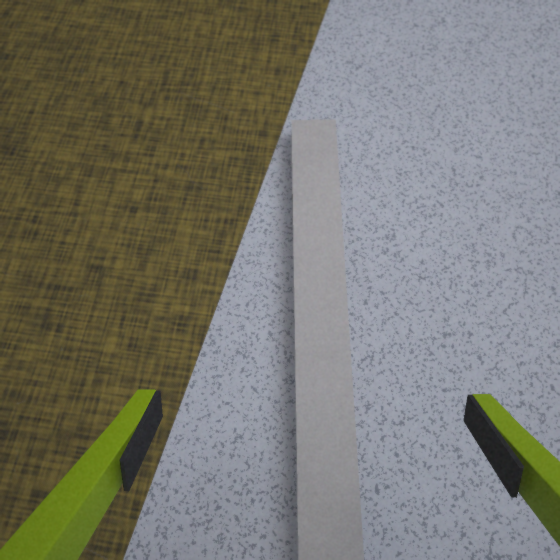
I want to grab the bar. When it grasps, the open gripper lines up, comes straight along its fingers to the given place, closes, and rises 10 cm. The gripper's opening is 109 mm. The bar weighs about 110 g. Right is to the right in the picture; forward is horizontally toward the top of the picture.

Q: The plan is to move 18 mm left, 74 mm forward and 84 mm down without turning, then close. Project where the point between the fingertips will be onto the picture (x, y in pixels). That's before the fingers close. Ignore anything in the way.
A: [271, 292]

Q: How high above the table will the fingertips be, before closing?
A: 6 mm

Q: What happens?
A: It's held firmly, and lifts cleanly.

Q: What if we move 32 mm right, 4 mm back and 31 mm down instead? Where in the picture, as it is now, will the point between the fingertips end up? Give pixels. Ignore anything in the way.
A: [384, 423]

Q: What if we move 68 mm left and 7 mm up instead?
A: [118, 403]

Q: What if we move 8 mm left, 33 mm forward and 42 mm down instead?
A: [288, 342]

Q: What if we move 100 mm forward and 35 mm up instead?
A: [310, 115]

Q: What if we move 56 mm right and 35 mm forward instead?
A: [453, 311]

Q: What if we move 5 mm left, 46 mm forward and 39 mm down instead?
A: [294, 315]

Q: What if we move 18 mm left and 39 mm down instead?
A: [266, 414]
